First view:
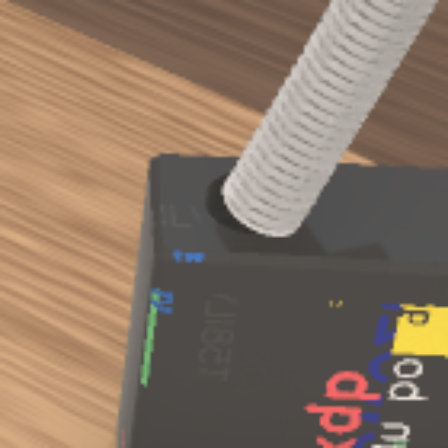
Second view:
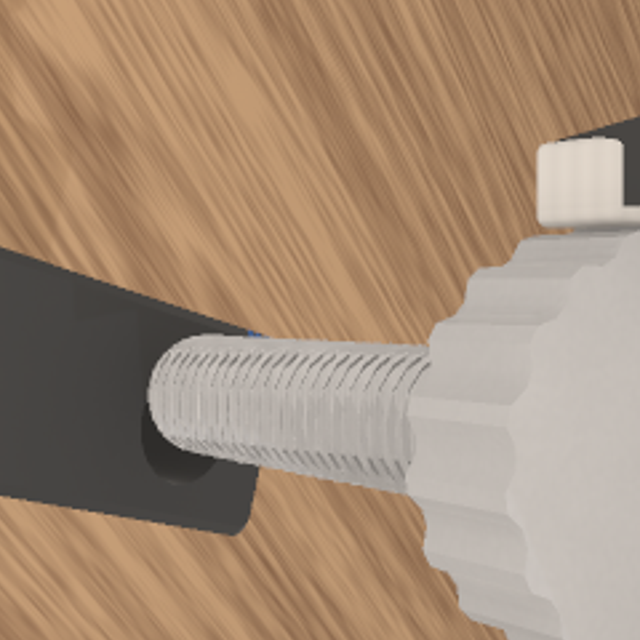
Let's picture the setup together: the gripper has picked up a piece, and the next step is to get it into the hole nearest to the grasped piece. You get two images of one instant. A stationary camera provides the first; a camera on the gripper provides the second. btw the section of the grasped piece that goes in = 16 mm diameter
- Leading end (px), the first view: (260, 207)
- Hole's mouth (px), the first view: (249, 202)
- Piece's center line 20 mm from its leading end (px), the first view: (307, 128)
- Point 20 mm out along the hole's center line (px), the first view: (261, 119)
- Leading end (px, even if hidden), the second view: (199, 393)
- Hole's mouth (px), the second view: (186, 422)
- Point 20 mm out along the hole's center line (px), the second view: (297, 440)
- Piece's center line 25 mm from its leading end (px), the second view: (294, 405)
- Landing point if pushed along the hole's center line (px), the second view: (185, 391)
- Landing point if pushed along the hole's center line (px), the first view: (258, 218)
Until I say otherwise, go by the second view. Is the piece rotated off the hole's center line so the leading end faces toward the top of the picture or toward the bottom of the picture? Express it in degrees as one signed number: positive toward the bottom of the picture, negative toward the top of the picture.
0
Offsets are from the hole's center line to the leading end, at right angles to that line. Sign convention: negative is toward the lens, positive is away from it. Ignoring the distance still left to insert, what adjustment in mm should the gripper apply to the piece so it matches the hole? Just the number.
1
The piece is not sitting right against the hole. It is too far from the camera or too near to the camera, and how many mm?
Too near to the camera, by 1 mm.
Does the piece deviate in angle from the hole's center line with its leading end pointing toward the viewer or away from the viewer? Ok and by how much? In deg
18° away
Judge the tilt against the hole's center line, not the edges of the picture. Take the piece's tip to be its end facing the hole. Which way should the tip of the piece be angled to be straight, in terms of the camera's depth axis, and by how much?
Toward the camera, 18°
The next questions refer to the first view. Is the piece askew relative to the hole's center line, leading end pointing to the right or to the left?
Left
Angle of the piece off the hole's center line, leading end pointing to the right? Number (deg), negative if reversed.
-18
